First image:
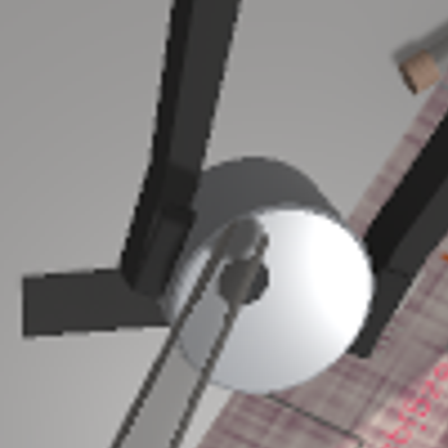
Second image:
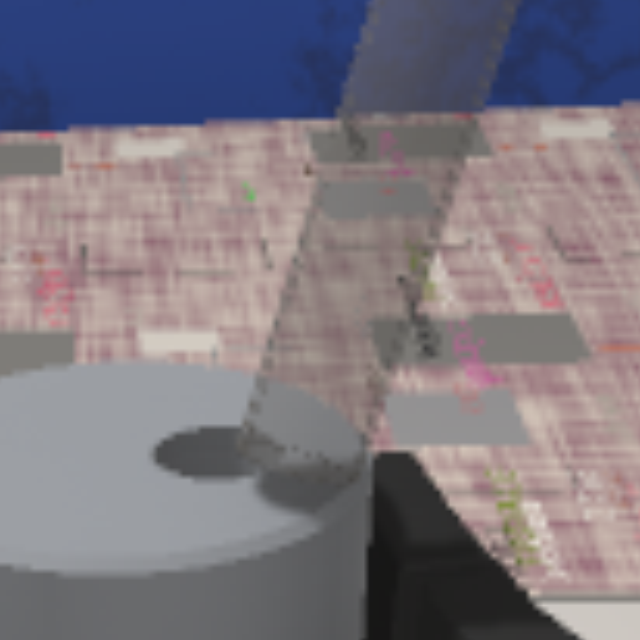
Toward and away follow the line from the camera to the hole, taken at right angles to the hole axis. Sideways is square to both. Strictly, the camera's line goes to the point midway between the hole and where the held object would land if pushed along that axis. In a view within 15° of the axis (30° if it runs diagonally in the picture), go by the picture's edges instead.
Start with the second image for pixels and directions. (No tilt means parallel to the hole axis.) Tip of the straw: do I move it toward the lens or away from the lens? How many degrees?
Away from the lens, 11°
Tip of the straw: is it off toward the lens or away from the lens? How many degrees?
Toward the lens, 11°
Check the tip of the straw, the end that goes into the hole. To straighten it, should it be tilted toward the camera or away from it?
Away from it
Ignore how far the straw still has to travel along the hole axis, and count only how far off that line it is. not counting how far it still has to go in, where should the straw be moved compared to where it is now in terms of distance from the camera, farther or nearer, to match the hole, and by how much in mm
farther, 6.4 mm
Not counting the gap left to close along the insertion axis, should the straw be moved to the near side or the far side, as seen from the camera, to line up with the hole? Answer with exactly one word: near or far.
far
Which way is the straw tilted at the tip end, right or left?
Left
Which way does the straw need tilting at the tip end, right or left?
Right
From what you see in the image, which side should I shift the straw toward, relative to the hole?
The left
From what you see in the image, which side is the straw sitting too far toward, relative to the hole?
The right
